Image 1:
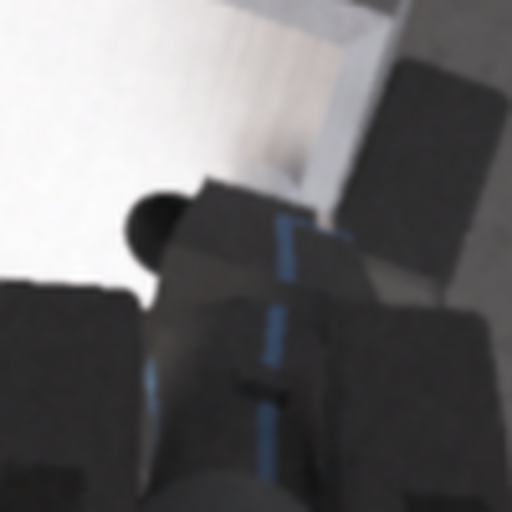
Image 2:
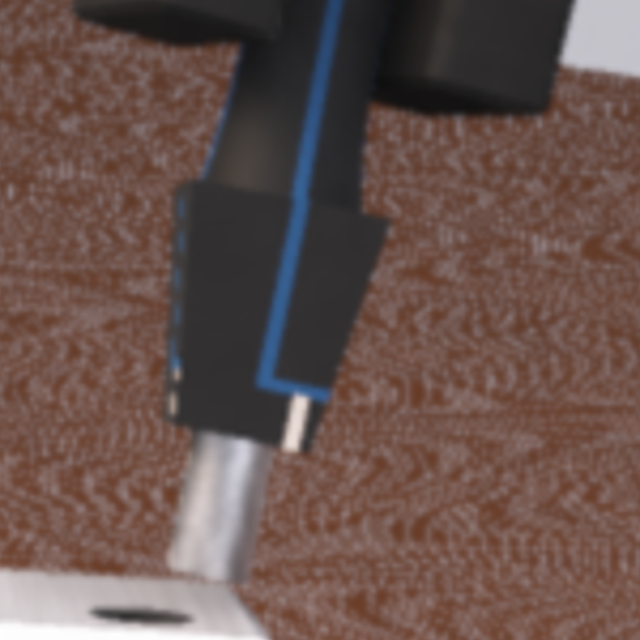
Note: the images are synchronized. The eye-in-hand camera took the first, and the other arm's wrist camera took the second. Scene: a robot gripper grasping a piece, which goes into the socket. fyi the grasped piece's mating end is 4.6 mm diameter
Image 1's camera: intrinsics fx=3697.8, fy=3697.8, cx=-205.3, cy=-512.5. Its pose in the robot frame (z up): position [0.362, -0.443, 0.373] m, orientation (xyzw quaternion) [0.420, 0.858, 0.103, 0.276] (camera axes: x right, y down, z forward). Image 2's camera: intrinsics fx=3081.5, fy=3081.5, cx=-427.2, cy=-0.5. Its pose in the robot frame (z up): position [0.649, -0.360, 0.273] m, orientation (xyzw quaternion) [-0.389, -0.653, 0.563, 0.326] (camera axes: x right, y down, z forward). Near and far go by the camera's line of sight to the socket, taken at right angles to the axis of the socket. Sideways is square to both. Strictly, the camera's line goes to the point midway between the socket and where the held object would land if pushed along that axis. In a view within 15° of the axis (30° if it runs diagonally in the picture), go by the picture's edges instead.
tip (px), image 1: (257, 199)
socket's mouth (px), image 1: (171, 236)
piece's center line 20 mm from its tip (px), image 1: (242, 371)
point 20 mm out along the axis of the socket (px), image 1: (82, 407)
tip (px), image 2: (207, 575)
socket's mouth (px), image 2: (141, 615)
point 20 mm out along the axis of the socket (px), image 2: (155, 249)
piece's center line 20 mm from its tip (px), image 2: (274, 225)
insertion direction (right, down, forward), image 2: [-0.04, 1.00, -0.04]
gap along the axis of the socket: 1.7 mm
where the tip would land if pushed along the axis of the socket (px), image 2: (206, 606)
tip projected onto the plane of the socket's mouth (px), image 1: (263, 186)
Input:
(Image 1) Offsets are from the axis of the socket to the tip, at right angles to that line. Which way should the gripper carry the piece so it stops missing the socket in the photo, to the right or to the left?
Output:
It should carry it to the left.
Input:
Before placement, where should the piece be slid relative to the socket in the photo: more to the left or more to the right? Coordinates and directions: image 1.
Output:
It should be slid more to the left.
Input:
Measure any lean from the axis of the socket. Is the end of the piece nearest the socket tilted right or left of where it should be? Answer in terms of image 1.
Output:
left
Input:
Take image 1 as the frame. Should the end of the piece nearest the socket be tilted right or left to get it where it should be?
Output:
right
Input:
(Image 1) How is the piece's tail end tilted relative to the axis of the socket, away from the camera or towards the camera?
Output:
towards
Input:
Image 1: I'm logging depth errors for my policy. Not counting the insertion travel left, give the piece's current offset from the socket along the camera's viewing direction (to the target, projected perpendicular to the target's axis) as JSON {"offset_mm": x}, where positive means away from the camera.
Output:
{"offset_mm": -5.4}
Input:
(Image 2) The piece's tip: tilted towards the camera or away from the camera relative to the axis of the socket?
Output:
towards
